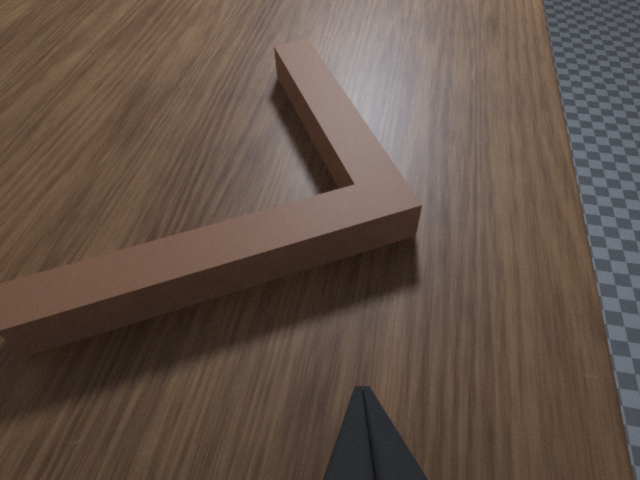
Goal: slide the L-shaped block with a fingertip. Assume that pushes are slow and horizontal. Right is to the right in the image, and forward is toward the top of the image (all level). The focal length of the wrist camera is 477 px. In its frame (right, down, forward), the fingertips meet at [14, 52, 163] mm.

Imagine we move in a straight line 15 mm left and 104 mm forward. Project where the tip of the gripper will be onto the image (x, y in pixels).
[317, 179]

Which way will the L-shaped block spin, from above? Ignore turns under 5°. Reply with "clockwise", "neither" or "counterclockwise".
counterclockwise
